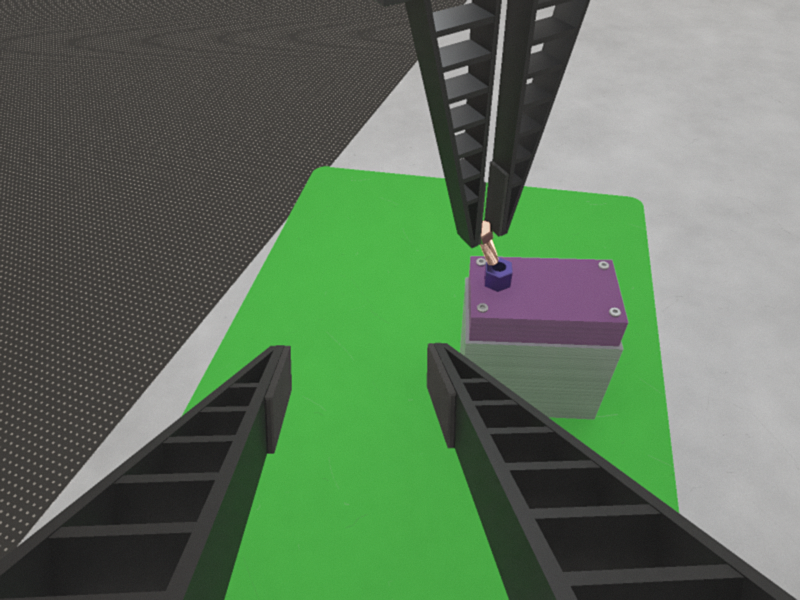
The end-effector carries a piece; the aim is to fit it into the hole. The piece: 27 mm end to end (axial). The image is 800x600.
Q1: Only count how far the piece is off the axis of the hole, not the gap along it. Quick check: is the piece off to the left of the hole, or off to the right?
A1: It's off to the left.

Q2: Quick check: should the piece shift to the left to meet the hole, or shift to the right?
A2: It should shift to the right.

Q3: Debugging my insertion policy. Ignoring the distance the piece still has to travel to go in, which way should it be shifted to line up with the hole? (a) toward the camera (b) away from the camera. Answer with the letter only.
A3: a

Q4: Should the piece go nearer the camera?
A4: Yes

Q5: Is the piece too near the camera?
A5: No

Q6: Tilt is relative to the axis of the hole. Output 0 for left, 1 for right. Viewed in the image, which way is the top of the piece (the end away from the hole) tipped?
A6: 0

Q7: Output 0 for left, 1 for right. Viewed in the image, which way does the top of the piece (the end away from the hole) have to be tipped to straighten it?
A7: 1

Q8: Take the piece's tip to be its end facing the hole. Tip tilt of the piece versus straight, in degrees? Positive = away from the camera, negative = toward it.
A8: +15°

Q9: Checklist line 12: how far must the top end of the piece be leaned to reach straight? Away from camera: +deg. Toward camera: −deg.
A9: 15°

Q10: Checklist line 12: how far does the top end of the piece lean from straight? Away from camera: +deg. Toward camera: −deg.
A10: -15°
